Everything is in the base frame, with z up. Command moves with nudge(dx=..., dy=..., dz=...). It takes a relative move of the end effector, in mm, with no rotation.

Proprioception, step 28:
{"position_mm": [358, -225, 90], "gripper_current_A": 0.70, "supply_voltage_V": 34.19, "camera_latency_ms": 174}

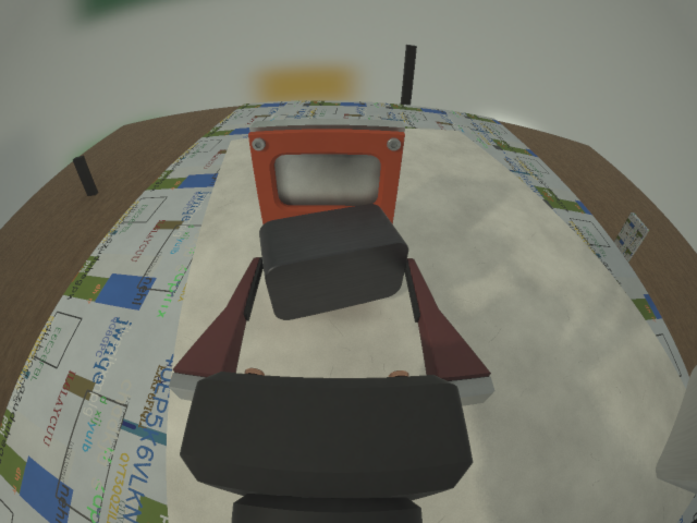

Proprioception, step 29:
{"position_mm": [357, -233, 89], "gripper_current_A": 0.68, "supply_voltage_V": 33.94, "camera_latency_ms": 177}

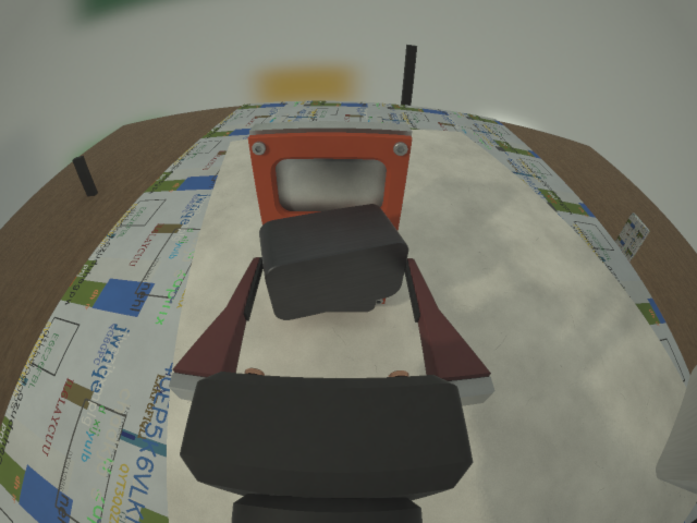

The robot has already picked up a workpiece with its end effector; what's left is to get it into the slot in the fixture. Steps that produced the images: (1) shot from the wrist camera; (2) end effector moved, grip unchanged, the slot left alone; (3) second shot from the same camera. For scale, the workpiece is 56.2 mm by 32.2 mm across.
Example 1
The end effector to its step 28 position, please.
nudge(dx=1, dy=8, dz=1)

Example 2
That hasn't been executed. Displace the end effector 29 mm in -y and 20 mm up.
nudge(dx=0, dy=-29, dz=20)
